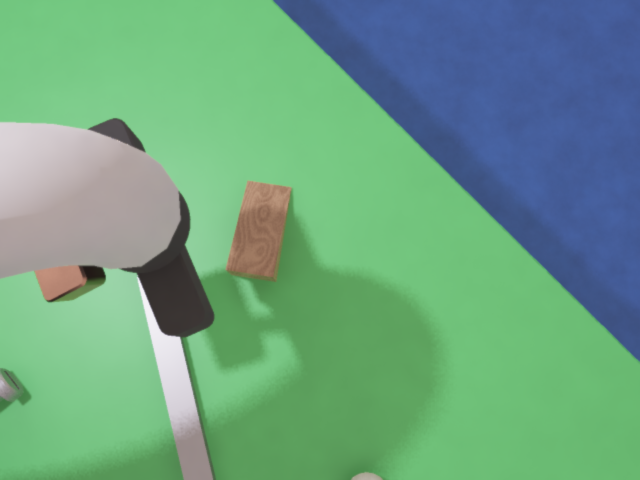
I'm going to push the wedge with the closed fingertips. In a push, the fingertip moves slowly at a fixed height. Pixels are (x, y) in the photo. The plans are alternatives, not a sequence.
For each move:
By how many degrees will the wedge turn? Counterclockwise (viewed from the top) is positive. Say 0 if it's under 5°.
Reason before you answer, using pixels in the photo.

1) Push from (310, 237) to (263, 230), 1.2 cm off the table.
Center of mass: (258, 242)
Looking along the push, its line passes 1.2 cm right of the center of mass.
Pushing on the right turns it counterclockwise.
Answer: 29

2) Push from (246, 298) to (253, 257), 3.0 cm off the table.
Center of mass: (258, 242)
Looking along the push, its line passes 0.1 cm left of the center of mass.
That leaves almost no lever to turn it.
Answer: 0
